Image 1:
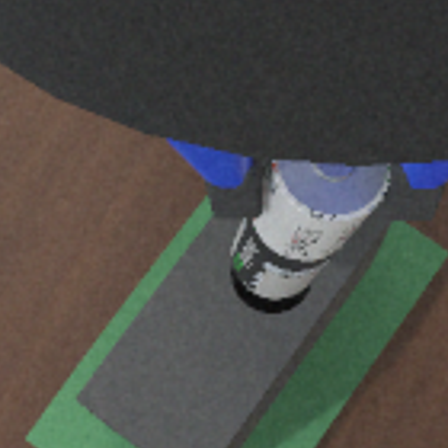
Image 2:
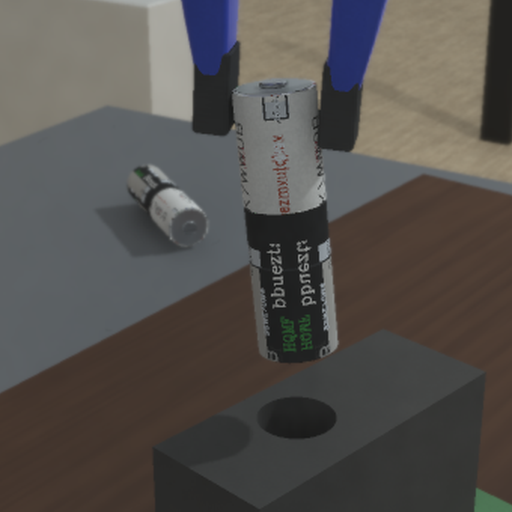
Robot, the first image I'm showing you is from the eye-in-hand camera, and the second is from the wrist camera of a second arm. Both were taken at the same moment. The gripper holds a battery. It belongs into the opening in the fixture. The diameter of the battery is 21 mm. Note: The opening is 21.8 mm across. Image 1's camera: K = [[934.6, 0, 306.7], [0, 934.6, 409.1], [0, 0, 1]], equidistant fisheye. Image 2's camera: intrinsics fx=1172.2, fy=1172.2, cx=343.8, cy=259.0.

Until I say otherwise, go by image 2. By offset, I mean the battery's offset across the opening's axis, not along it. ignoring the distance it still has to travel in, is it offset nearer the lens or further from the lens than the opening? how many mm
further from the lens, 1.5 mm
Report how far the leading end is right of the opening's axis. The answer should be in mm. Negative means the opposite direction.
+0.3
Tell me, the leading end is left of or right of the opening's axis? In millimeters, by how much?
Right, 0.3 mm
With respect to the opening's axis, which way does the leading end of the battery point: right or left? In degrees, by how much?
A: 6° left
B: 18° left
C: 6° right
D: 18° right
C
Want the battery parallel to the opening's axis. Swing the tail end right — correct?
Yes
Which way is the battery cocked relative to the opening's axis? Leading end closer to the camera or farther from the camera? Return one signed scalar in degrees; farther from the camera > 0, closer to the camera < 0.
-4
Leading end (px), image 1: [274, 256]
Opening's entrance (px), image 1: [272, 273]
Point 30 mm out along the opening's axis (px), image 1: [276, 238]
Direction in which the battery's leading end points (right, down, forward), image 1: [-0.17, 0.07, 0.98]
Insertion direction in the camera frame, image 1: [-0.07, 0.13, 0.99]
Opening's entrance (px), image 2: [296, 417]
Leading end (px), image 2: [298, 347]
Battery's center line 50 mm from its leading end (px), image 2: [281, 165]
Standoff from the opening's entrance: 20.5 mm
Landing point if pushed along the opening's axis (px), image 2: [297, 414]
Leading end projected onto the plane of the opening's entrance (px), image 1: [272, 279]
